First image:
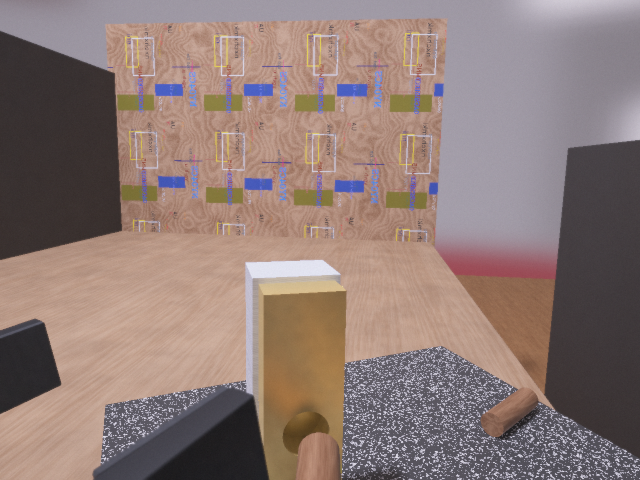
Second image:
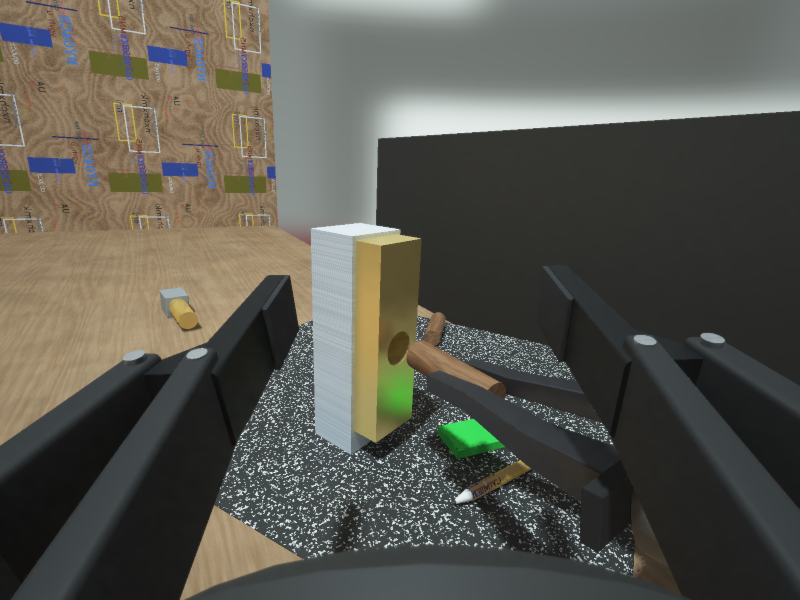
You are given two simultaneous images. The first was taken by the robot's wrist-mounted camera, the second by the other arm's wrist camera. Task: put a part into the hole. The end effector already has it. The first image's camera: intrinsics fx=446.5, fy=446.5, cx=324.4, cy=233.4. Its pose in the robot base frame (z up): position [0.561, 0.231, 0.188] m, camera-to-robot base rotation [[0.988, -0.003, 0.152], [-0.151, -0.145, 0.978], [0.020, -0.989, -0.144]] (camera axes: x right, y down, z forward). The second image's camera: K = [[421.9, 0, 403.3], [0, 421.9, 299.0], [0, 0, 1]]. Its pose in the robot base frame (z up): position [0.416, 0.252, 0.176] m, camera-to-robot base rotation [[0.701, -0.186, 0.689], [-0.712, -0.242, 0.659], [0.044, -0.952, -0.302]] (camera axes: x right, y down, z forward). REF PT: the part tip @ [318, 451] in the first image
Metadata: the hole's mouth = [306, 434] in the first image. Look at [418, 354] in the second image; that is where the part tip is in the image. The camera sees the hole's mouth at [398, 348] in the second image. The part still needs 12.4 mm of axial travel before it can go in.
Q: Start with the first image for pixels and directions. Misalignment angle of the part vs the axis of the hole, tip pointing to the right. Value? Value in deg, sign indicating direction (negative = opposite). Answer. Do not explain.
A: +14

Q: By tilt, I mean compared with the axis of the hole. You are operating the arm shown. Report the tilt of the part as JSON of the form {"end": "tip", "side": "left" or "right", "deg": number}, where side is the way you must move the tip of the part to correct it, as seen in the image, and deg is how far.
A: {"end": "tip", "side": "left", "deg": 14}

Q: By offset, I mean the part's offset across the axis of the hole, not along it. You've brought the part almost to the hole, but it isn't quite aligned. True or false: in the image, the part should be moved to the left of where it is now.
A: True

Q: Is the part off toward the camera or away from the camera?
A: away from the camera

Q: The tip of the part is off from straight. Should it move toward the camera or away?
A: toward

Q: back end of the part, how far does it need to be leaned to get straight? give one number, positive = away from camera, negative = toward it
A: +5°
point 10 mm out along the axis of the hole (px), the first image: [311, 447]
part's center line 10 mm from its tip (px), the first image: [318, 467]
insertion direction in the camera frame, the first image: [-0.26, -0.14, 0.96]
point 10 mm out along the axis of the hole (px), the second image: [412, 353]
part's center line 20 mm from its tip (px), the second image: [440, 367]
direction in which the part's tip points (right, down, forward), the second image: [-0.60, -0.27, 0.75]
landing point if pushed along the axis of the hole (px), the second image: [401, 348]
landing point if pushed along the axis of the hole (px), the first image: [312, 434]

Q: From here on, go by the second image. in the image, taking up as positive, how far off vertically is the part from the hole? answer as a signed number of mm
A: +0.8 mm

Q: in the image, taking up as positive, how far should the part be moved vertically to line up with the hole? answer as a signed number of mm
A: -0.8 mm

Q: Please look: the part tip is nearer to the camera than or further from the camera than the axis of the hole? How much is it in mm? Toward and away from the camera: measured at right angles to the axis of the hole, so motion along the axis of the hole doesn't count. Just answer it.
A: 2.5 mm further

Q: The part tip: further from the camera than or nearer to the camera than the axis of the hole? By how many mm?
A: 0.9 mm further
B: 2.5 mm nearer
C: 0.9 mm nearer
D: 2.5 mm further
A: D
